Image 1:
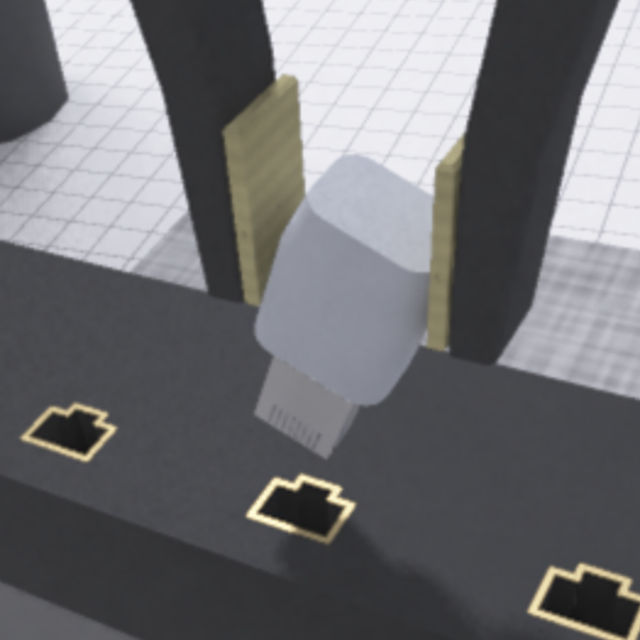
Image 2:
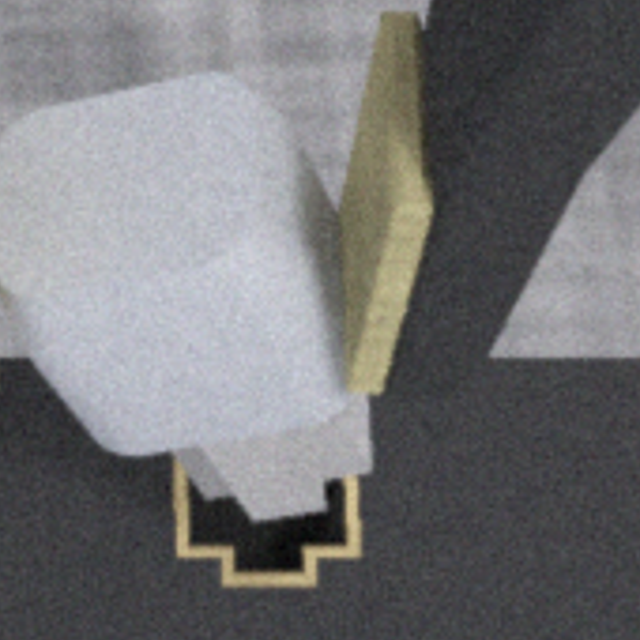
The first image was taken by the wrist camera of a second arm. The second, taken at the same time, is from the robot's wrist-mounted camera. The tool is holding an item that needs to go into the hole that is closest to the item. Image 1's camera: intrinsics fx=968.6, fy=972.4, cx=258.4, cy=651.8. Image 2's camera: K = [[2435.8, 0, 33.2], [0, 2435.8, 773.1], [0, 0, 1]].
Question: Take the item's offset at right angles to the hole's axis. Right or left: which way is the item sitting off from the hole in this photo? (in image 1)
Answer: right
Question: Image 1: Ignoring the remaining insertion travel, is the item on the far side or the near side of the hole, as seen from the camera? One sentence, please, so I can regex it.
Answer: It is on the far side.
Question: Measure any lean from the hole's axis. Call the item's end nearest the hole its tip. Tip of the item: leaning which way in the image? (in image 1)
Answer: Left
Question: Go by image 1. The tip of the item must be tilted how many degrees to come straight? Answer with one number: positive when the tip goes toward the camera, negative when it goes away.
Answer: +11°
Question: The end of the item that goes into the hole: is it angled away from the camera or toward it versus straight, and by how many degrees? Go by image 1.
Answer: Away from the camera, 11°
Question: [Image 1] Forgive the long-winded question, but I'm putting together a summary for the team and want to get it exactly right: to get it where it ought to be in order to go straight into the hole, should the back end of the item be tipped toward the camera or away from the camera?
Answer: Away
